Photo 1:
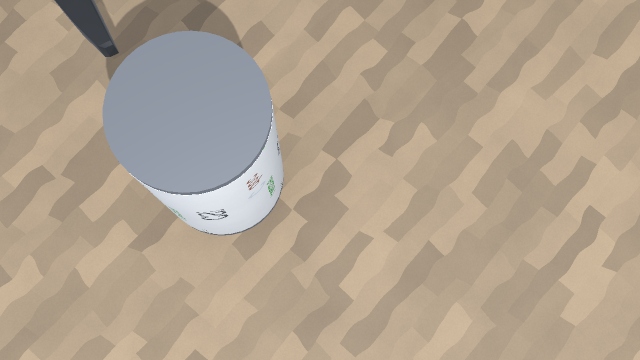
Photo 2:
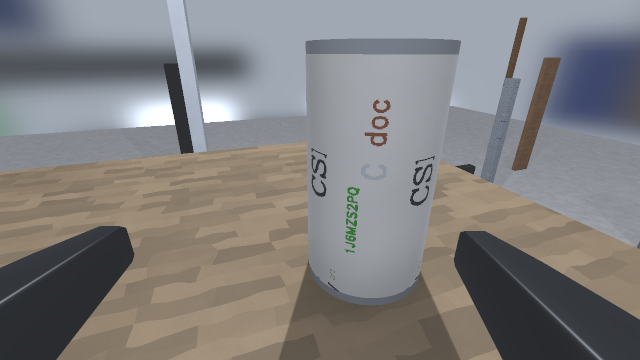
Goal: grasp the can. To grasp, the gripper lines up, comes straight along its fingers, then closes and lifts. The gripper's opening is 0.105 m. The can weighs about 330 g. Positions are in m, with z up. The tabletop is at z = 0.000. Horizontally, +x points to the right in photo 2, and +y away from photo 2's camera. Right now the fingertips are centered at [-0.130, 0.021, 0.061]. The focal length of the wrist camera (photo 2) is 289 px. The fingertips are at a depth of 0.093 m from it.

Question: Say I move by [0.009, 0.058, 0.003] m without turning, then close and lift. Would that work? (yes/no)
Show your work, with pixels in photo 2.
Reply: Open fingertips: [215, 168] and [425, 170]
Their height above the table: 0.064 m
Way in: a finger hits the can at [432, 189].
Answer: no

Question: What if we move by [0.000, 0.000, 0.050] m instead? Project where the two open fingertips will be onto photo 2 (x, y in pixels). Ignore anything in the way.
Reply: [79, 77] and [495, 79]

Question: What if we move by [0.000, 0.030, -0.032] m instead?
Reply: [187, 261] and [414, 265]
